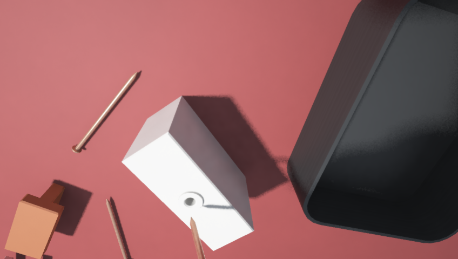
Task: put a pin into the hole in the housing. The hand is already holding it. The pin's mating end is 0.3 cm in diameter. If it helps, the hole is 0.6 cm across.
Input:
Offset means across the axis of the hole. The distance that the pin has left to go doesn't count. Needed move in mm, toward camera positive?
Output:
3.2 mm

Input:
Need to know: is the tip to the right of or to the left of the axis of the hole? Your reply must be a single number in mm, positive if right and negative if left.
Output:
1.3

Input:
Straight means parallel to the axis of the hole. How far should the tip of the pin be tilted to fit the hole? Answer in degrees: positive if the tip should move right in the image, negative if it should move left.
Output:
+16°

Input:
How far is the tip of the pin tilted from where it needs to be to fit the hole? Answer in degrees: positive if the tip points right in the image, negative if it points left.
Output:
-16°

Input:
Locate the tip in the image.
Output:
(191, 216)

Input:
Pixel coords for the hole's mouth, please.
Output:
(190, 202)

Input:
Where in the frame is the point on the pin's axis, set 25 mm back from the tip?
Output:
(201, 257)

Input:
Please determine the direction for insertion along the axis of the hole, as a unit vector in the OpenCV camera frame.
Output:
[-0.04, -0.44, 0.90]

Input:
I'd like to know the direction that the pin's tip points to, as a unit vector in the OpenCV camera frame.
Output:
[-0.31, -0.45, 0.84]

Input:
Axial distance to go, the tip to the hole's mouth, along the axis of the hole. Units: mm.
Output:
7.2 mm

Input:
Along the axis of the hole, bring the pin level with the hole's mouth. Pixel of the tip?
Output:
(192, 207)
